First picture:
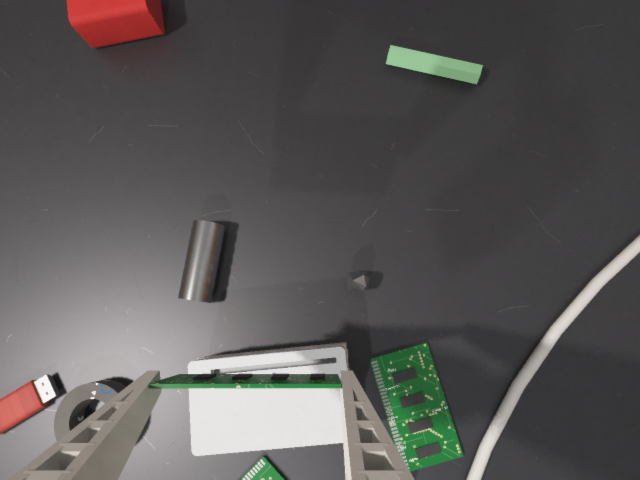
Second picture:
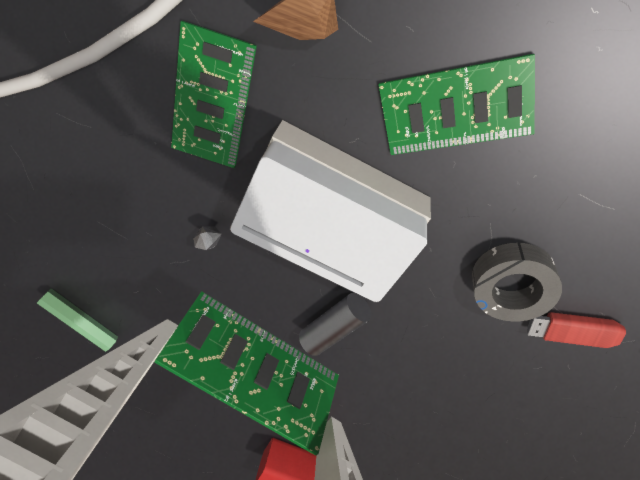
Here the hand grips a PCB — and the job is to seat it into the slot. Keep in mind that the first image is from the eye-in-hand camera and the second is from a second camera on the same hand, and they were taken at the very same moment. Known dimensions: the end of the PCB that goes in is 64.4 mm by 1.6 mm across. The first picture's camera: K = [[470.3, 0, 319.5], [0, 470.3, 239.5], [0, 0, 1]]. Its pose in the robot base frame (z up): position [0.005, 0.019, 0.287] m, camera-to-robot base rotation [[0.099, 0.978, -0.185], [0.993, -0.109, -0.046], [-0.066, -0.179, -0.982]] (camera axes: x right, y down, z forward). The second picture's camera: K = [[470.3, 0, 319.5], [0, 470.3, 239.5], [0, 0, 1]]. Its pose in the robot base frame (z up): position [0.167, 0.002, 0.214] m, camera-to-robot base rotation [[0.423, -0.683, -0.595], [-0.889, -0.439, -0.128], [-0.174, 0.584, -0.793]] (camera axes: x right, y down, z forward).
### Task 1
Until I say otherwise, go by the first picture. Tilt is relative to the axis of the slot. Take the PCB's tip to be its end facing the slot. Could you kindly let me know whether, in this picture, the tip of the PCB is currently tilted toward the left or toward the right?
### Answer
The tip is tilted toward the left.
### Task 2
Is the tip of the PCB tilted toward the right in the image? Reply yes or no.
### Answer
no
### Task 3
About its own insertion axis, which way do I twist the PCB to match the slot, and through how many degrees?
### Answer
Counterclockwise, through 5.7 degrees.
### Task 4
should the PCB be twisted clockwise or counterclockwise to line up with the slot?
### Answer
counterclockwise
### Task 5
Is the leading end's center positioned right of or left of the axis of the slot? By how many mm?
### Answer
right, 2.7 mm
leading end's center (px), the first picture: (258, 376)
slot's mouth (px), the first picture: (273, 366)
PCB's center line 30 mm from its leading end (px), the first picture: (247, 384)
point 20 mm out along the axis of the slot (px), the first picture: (266, 369)
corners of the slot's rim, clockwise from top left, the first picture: (210, 369), (336, 357), (336, 362), (210, 375)
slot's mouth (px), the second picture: (303, 256)
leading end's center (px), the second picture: (271, 334)
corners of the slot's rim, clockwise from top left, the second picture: (243, 224), (364, 283), (361, 287), (241, 228)
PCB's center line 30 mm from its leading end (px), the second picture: (243, 397)
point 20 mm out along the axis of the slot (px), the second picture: (295, 283)
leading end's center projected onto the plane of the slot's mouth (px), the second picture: (298, 254)
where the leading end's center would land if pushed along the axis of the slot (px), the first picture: (278, 365)
